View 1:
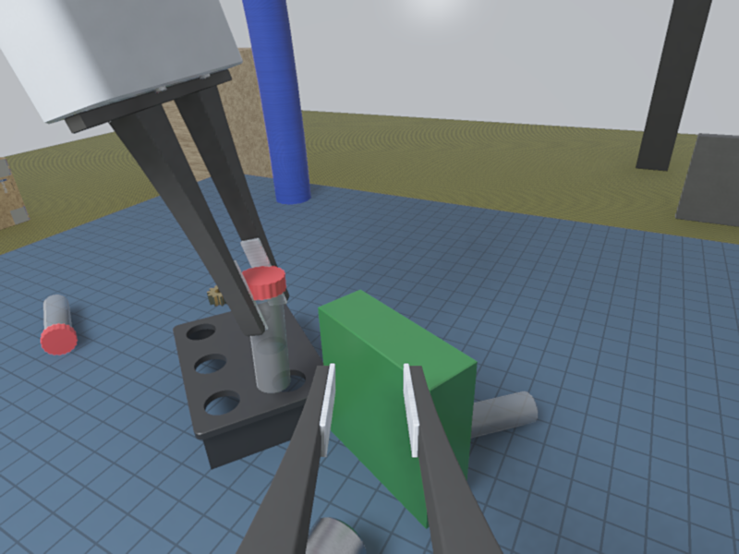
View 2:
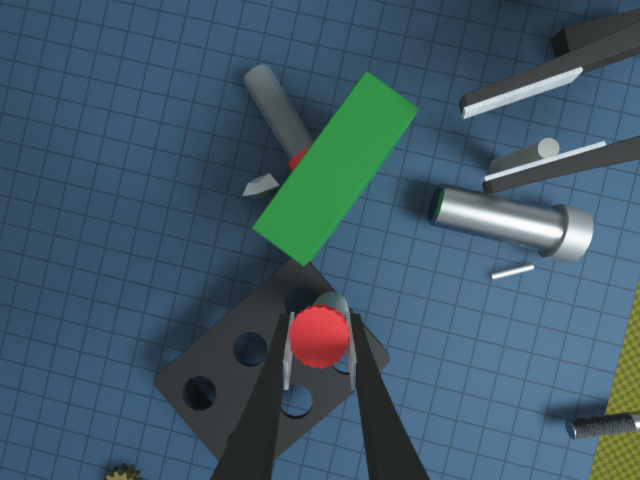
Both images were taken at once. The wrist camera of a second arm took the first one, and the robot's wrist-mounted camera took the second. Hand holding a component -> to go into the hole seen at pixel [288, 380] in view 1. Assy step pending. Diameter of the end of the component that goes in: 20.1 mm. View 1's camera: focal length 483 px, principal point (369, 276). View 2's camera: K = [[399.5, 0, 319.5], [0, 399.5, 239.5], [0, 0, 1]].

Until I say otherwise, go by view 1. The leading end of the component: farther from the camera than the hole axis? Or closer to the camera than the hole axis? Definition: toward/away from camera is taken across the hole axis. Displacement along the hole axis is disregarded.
closer
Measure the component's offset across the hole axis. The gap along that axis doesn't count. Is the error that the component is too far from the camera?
No
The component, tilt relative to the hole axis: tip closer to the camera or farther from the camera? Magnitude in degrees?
closer, 3°
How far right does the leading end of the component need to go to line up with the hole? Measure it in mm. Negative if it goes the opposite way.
9.4
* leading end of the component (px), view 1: (273, 383)
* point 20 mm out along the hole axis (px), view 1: (285, 355)
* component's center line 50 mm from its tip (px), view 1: (265, 311)
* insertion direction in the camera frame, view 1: [0.04, 0.88, 0.48]
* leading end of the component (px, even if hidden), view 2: (331, 308)
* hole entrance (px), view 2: (301, 304)
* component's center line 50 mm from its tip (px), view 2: (323, 326)
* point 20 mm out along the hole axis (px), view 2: (298, 310)
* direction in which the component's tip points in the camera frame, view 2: [0.10, 0.01, 0.99]
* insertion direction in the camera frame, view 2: [0.04, -0.01, 1.00]
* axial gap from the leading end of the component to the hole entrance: 13.1 mm
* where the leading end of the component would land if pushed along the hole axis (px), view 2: (331, 305)
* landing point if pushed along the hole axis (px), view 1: (276, 399)
